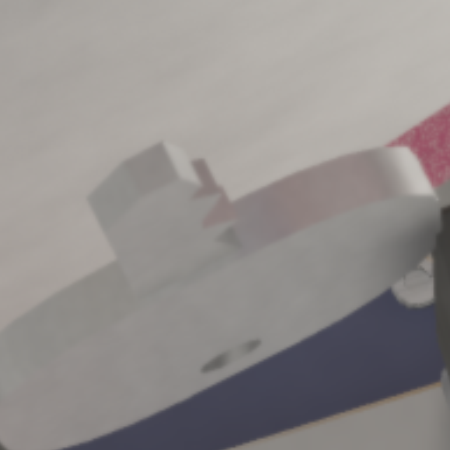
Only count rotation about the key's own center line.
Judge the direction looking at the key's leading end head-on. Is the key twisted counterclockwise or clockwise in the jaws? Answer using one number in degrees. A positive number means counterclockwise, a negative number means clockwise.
9

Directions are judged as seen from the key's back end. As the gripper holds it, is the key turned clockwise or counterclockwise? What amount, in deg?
clockwise, 9°

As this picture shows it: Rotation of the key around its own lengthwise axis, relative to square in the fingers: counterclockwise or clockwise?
counterclockwise

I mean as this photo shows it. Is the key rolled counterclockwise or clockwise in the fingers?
counterclockwise
